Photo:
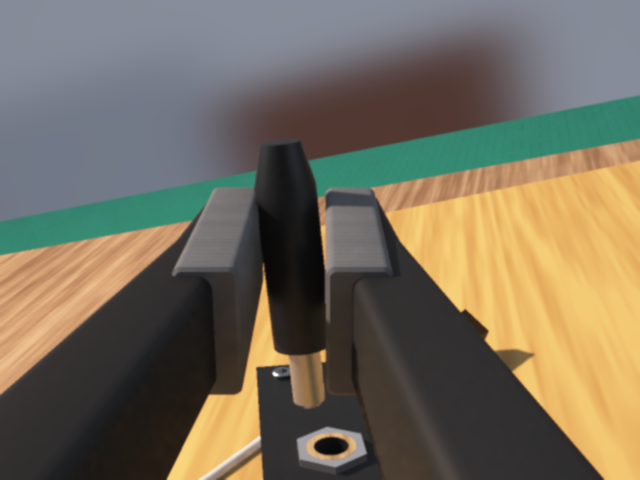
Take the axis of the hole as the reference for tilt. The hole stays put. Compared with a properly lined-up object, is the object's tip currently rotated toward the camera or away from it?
The tip is rotated 3° toward the camera.
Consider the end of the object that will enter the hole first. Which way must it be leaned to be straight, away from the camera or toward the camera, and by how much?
Away from the camera, 3°
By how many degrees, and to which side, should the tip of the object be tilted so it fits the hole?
4° to the left
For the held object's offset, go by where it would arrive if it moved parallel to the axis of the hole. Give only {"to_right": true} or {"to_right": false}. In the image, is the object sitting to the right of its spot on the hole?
{"to_right": false}
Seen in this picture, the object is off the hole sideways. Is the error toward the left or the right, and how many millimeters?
Toward the left, 3.5 mm
